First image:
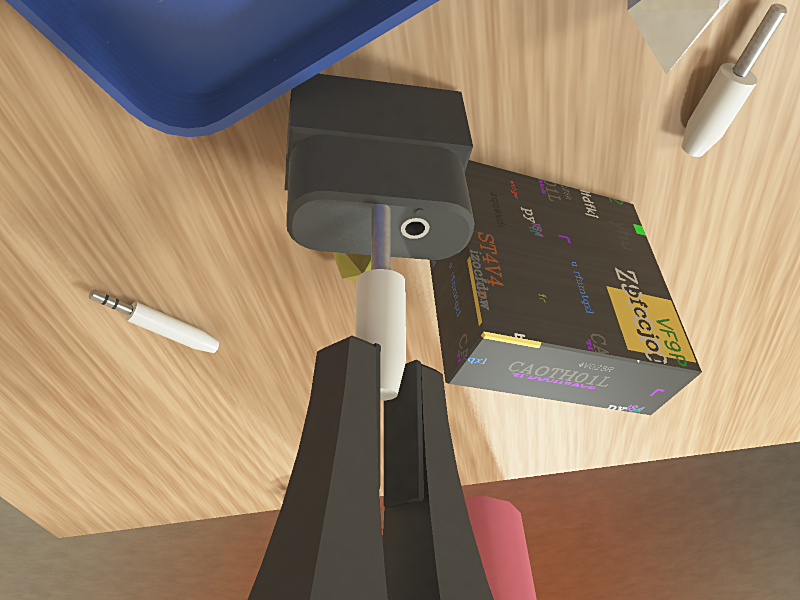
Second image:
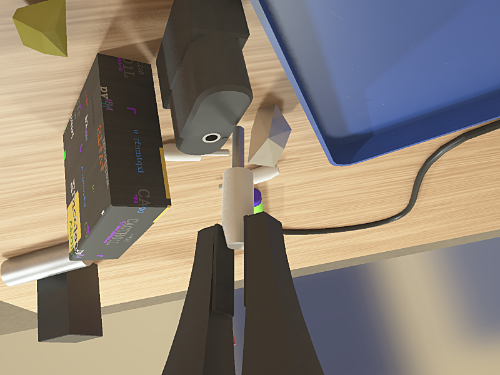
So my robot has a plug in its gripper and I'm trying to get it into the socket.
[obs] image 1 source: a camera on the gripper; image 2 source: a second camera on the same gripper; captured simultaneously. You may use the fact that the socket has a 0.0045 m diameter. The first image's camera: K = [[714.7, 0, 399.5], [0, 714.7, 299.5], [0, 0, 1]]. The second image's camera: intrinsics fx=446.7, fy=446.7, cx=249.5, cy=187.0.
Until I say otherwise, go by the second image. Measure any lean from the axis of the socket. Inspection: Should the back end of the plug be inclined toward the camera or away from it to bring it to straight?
The back end should be inclined 6° away from the camera.
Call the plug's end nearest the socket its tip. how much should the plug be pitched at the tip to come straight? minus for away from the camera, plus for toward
+6°
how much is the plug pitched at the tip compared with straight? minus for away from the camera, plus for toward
-6°
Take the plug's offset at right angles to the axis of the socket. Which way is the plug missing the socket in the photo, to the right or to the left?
It's missing it to the right.
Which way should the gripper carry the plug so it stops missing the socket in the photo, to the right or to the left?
It should carry it to the left.
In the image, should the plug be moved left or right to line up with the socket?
Left
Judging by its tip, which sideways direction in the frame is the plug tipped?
Right
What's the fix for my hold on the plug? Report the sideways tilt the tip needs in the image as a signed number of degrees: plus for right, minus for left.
-11°
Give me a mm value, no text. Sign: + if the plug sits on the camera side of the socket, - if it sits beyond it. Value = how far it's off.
5
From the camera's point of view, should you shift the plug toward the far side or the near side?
The far side
